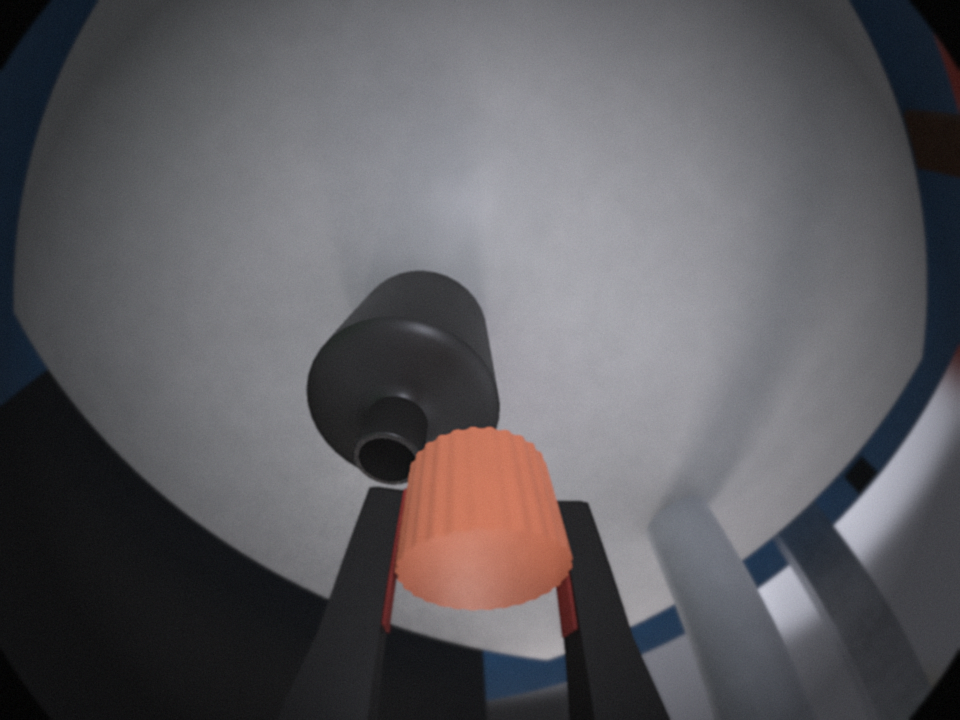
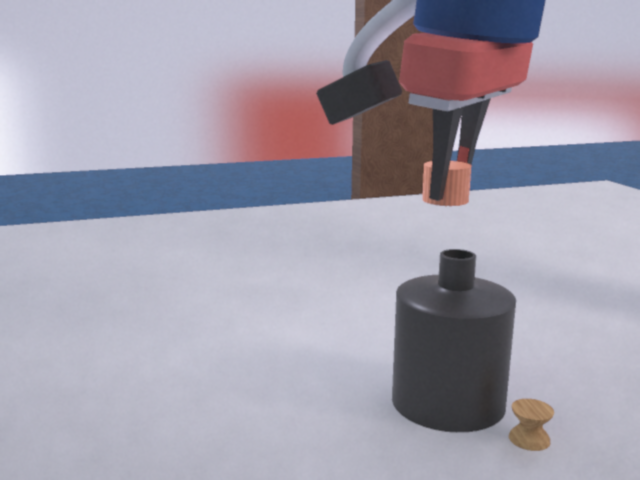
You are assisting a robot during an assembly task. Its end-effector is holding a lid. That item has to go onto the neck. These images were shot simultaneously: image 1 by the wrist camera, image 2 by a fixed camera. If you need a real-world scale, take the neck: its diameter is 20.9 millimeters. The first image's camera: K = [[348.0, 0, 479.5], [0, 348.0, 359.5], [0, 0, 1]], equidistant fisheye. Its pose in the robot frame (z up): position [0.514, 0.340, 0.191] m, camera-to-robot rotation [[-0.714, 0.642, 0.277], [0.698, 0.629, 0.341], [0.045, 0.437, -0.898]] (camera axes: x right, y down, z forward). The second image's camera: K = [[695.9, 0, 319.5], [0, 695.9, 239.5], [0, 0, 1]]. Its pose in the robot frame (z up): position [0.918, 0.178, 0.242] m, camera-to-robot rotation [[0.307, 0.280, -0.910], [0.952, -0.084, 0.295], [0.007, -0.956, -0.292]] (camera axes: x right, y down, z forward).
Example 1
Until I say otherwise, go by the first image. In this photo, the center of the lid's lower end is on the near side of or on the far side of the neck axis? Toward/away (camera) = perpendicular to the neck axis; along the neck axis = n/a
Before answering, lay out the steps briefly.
The first image: leading end at [478, 481], neck at [387, 461]
The second image: leading end at [445, 200], neck at [458, 254]
Let g be the gap along the axis, d the offset away from the first image's camera, and s the offset to the right in the first image
s ≈ 22.0 mm
In the first image it looks -0.3 mm out along the axis: 0.7 g + 0.71 d - 0.11 s = -0.3
In the second image it looks 32.0 mm out along the axis: 0.95 g - 0.13 d + 0.28 s = 32.0
Solving: g = 24.3 mm, d = -21.0 mm
Answer: near side
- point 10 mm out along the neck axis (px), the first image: [381, 485]
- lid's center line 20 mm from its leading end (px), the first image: [483, 566]
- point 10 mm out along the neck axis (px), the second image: [459, 237]
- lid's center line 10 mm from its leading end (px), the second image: [446, 184]
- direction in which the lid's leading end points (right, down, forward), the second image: [-0.01, 0.96, 0.29]
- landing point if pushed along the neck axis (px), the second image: [443, 239]
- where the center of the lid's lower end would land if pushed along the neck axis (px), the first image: [474, 413]
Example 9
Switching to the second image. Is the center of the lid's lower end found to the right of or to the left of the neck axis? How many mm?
left, 9.4 mm
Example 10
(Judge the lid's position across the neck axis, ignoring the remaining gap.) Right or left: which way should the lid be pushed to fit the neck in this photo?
It should be pushed to the right.
